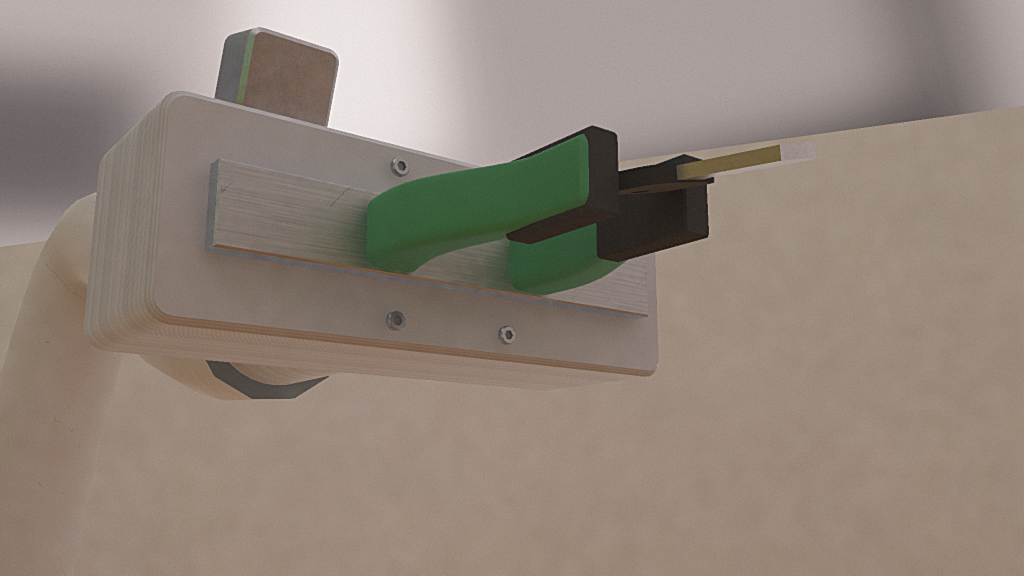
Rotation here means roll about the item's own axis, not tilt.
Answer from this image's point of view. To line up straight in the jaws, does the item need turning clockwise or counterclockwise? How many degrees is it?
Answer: Clockwise, 12.4 degrees

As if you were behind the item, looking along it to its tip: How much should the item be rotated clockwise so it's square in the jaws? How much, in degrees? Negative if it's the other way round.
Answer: -12.4

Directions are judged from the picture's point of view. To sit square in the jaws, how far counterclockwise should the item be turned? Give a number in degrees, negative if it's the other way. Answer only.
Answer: -12.4
